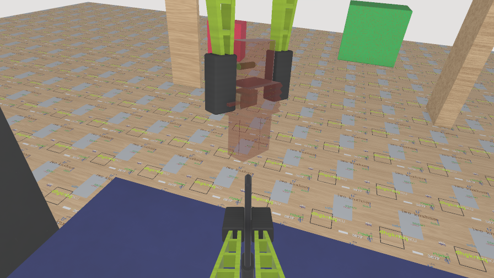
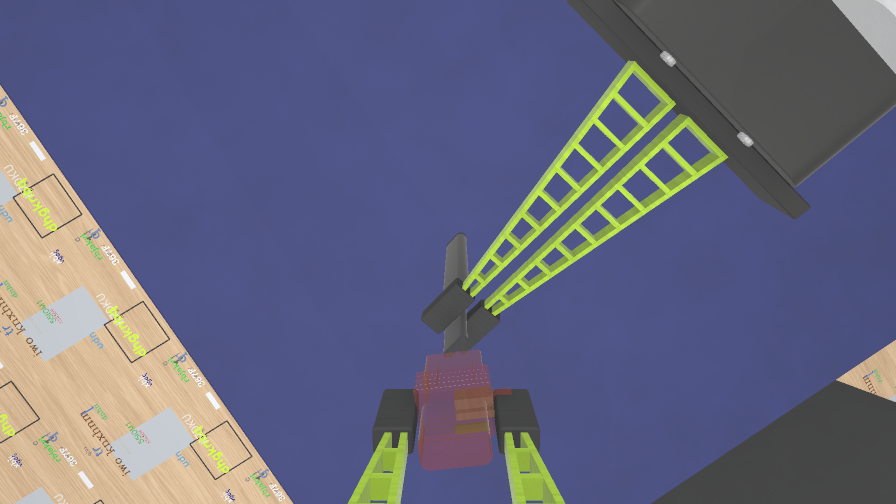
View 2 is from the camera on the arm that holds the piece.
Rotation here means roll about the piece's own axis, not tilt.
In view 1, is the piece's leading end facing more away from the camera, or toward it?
away
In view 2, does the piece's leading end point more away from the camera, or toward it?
away
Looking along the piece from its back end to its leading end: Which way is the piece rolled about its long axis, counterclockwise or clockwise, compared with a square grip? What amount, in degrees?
6.6 deg counterclockwise
